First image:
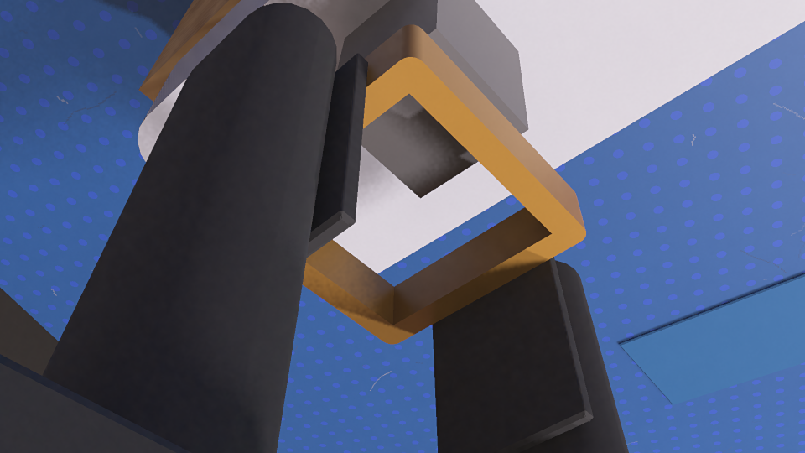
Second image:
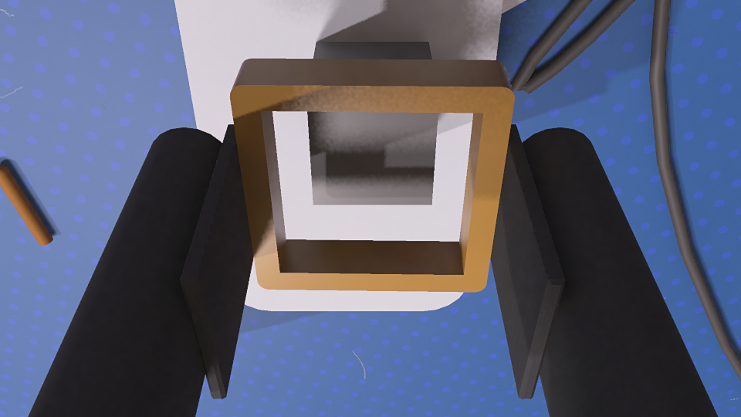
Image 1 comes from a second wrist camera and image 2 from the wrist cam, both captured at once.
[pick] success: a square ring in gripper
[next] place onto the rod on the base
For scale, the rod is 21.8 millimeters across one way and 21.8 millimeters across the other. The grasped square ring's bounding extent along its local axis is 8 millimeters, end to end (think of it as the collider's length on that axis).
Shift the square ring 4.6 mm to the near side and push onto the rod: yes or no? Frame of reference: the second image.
No. That move goes the wrong way. Tilt the square ring's back end 2° to the near side, pivoting on its leading end. Move the square ring 4.6 mm to the far side. Then slide it straight on.
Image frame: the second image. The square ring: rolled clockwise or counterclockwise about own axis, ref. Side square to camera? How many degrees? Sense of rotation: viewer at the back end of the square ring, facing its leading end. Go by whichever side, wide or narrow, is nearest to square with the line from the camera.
1° counterclockwise
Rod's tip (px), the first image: (427, 121)
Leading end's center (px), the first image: (400, 188)
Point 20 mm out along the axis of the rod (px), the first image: (423, 208)
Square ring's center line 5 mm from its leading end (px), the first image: (400, 211)
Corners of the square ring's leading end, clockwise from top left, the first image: (218, 178), (412, 17), (581, 197), (392, 308)
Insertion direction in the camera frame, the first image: [0.06, -0.68, 0.73]
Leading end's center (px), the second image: (372, 168)
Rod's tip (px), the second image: (372, 153)
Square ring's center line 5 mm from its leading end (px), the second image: (372, 188)
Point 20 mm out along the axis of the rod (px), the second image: (373, 223)
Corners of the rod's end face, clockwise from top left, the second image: (306, 96), (439, 96), (432, 204), (313, 204)
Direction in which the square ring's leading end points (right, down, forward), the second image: [0.02, -0.62, 0.79]
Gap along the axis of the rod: 12.2 mm
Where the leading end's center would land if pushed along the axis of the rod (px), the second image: (372, 130)
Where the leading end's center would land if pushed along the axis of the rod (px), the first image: (405, 137)
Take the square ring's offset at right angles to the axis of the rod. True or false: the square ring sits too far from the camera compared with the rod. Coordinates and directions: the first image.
True
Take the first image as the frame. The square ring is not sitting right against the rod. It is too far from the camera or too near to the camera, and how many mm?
Too far from the camera, by 3.3 mm.
